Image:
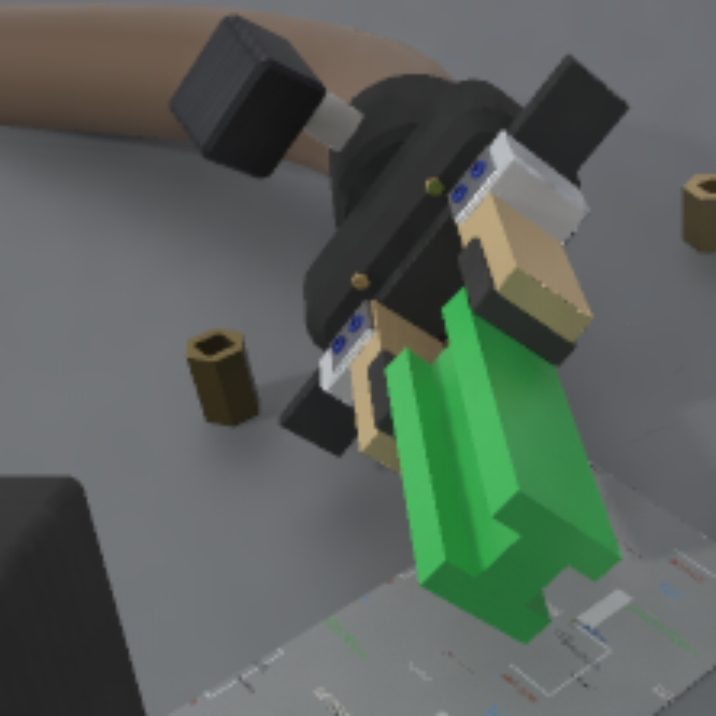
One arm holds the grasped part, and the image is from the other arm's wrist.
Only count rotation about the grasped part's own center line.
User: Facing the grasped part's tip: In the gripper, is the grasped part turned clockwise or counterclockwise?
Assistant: Clockwise
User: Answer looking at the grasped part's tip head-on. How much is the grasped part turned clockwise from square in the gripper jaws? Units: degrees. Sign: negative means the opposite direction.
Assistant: +4
